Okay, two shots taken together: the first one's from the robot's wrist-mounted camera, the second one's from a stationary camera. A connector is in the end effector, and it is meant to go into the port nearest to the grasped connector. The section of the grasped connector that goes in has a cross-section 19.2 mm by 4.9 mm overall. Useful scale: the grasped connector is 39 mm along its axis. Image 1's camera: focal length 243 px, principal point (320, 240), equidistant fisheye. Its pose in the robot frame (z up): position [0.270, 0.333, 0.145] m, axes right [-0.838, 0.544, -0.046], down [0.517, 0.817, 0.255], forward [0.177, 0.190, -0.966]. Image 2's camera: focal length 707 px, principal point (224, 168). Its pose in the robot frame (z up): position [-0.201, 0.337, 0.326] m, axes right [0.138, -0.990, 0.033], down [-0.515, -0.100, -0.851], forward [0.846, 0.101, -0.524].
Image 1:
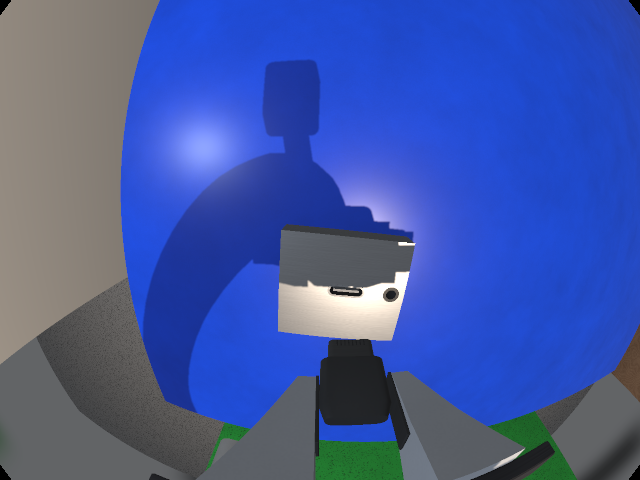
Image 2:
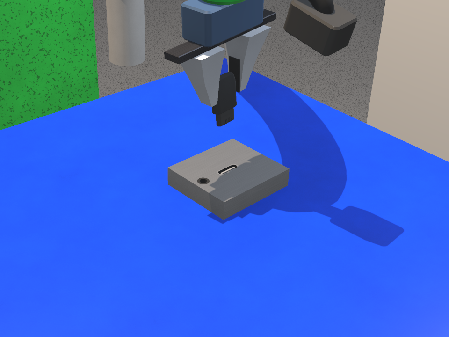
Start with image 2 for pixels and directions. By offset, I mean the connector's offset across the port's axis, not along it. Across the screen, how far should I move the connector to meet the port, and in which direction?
3.4 mm to the right

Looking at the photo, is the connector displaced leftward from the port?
Yes

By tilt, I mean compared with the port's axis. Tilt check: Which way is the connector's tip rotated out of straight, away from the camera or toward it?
The tip is rotated 3.0° toward the camera.

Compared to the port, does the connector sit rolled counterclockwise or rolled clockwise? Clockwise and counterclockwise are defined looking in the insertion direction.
counterclockwise

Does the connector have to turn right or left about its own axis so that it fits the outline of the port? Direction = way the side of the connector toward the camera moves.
left

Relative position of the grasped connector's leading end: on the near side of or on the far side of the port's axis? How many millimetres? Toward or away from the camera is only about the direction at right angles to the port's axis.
far side, 3.1 mm
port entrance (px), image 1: (346, 291)
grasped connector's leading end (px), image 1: (349, 342)
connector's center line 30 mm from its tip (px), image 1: (354, 399)
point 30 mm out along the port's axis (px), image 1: (349, 319)
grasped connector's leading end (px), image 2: (225, 122)
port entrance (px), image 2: (227, 169)
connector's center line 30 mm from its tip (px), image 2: (223, 87)
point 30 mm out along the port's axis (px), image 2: (229, 137)
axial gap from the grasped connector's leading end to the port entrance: 42.4 mm
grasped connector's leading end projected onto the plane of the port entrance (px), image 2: (223, 167)
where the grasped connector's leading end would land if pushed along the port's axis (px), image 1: (345, 298)
